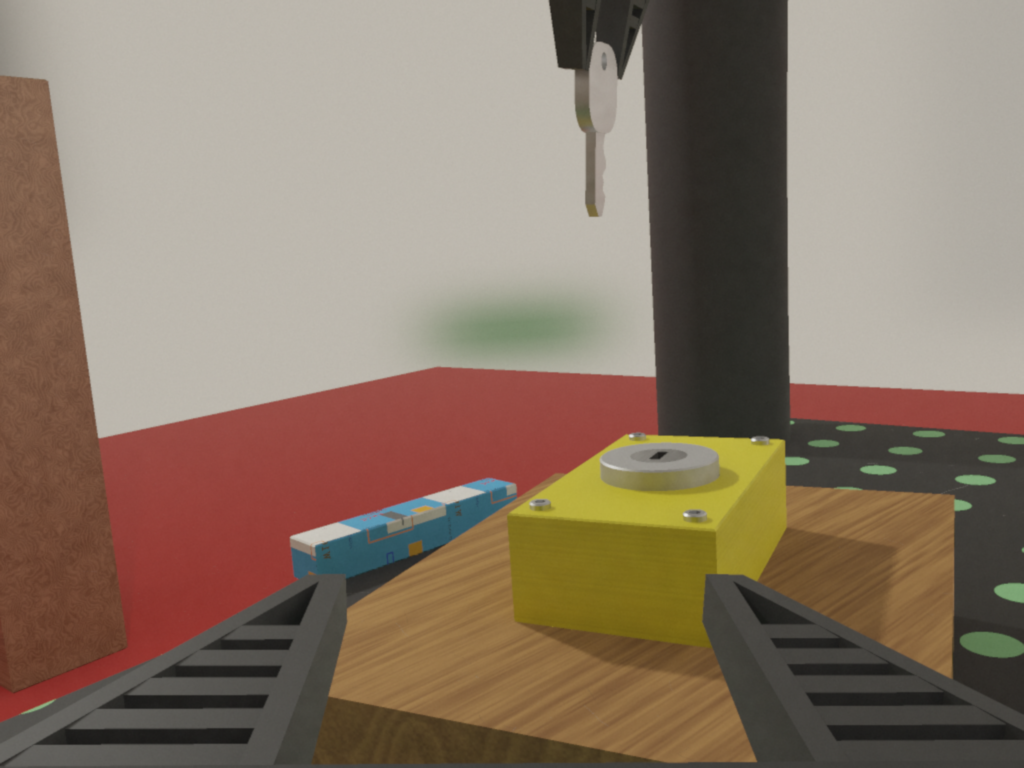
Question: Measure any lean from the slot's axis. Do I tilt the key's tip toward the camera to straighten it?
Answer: Yes.
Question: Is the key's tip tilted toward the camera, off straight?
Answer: No.
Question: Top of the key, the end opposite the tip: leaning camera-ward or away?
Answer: Camera-ward
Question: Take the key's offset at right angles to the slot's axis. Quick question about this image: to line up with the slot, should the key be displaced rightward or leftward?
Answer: It should be displaced rightward.
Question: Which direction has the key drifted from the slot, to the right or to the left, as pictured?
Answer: It has drifted to the left.
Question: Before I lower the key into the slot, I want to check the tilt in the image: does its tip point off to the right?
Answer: No
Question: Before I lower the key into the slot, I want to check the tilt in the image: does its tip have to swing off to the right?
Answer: Yes
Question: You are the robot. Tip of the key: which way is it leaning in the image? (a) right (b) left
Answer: b
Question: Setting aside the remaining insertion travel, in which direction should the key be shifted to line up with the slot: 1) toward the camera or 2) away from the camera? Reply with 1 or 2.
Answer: 1
